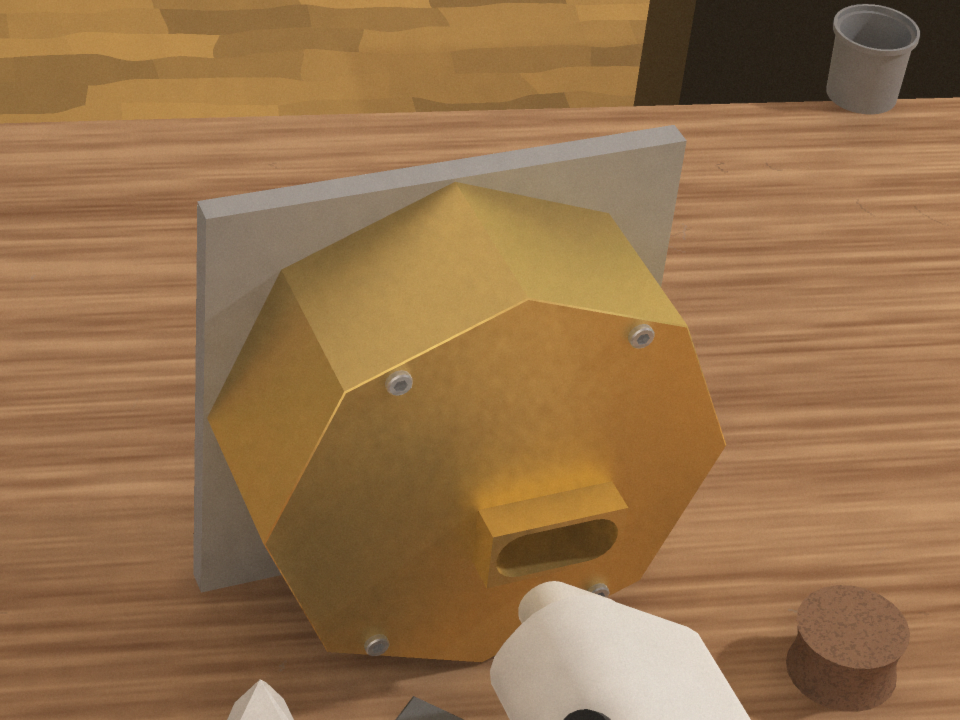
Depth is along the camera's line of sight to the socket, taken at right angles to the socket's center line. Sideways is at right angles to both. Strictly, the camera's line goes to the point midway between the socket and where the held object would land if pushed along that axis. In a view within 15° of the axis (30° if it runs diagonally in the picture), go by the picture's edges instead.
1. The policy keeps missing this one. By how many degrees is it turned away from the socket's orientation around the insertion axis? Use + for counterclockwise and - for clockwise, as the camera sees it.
-36°

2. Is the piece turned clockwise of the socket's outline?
Yes.

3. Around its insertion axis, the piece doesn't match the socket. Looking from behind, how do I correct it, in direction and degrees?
Counter-clockwise by 36°

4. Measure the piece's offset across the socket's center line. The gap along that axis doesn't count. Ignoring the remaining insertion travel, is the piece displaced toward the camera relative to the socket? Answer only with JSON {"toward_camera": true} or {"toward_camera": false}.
{"toward_camera": false}

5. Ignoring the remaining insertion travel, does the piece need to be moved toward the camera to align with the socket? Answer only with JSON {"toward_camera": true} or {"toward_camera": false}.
{"toward_camera": true}

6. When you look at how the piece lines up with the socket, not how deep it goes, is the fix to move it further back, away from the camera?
No

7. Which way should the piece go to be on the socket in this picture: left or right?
right

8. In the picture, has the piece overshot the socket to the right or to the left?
It has overshot to the left.
